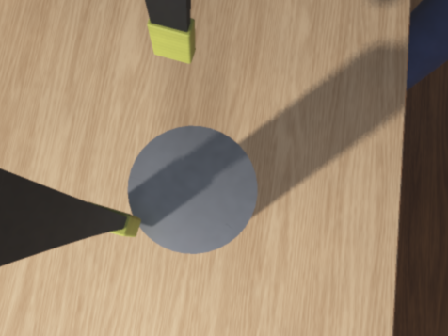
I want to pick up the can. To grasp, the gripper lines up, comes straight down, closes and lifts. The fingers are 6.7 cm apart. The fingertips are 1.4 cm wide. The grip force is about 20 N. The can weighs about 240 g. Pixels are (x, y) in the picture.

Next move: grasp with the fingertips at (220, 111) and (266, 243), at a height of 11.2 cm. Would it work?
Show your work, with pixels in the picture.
Way in: clear.
The fingers overlap it by 2.2 cm from their tips.
They meet a corner or a slope.
That's too steep for friction to hold.
Answer: No.
